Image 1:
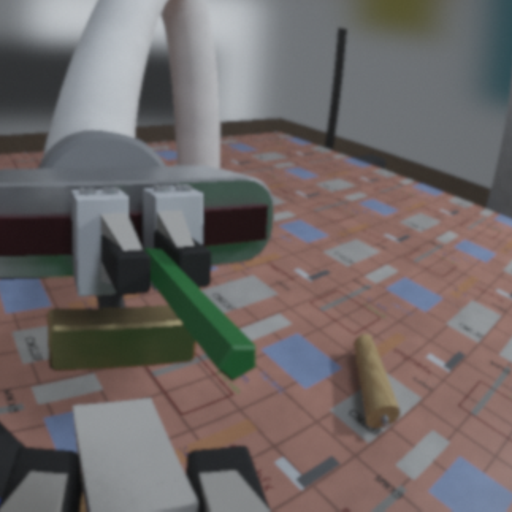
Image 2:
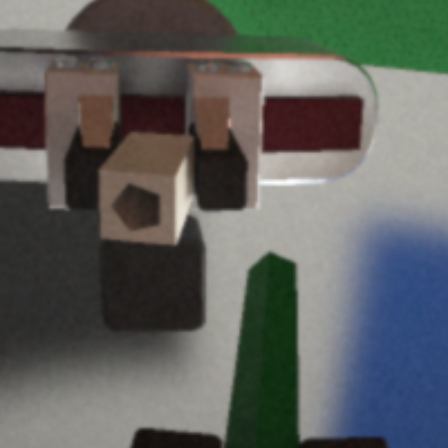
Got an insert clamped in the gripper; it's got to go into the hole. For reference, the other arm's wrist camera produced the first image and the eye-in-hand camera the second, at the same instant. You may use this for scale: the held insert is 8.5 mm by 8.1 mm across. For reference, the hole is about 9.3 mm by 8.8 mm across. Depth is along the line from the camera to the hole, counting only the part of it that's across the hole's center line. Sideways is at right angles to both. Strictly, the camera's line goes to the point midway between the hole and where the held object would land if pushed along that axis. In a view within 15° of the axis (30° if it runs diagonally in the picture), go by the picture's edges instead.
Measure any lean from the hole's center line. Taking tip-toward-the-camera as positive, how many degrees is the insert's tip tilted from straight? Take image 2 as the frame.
2 degrees
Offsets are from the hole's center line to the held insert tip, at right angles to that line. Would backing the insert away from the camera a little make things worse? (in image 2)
Yes
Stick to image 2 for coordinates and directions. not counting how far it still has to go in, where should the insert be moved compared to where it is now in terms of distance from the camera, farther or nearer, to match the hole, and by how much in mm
nearer, 5.4 mm
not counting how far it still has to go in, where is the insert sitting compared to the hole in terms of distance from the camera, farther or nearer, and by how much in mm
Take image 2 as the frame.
farther, 5.4 mm
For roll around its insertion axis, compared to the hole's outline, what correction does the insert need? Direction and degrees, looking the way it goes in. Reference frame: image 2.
Counterclockwise 6°
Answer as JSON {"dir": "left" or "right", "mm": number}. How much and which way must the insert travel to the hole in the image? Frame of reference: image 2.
{"dir": "left", "mm": 25.5}
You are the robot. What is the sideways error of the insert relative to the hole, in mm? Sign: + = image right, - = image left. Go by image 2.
+25.5 mm
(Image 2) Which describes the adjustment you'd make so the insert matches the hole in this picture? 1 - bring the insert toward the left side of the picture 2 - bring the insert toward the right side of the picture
1
